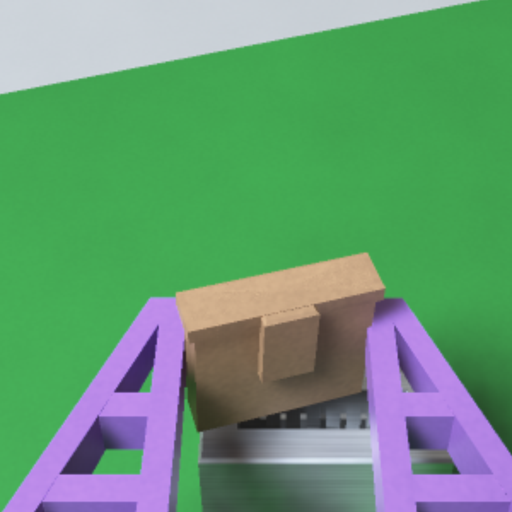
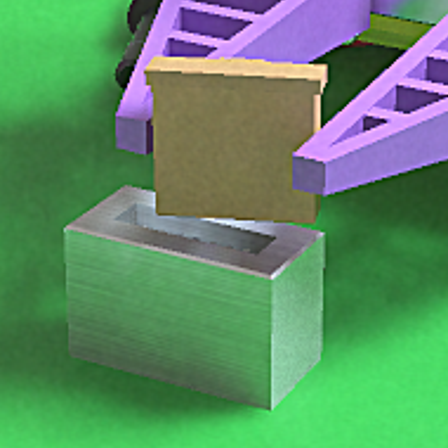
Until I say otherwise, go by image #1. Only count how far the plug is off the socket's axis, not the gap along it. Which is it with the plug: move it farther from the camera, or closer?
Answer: Move it farther from the camera, 1 mm.
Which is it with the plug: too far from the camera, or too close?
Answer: Too close to the camera, 1 mm.
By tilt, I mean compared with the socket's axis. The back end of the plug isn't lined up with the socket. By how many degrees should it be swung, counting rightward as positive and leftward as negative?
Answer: -2°
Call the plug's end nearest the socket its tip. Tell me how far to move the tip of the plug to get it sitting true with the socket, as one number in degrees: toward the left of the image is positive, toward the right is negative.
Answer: -2°
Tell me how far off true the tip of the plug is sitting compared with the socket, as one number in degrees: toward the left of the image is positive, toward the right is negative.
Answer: 2°
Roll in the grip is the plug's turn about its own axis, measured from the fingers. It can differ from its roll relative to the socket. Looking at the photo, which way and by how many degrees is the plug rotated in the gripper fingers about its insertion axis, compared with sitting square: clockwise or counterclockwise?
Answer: counterclockwise, 18°
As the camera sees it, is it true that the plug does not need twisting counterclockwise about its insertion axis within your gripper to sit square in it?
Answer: Yes
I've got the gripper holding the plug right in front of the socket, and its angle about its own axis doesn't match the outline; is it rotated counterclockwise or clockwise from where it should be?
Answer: It's rotated 18° counterclockwise from where it should be.
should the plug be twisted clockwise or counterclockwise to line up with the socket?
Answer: clockwise
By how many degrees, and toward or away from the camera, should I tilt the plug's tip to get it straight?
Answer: 2 degrees, toward the camera.
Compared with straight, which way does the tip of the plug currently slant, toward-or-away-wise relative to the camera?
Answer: Away from the camera
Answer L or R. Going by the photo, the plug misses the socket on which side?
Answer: L
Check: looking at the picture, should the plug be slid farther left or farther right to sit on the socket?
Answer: Farther right
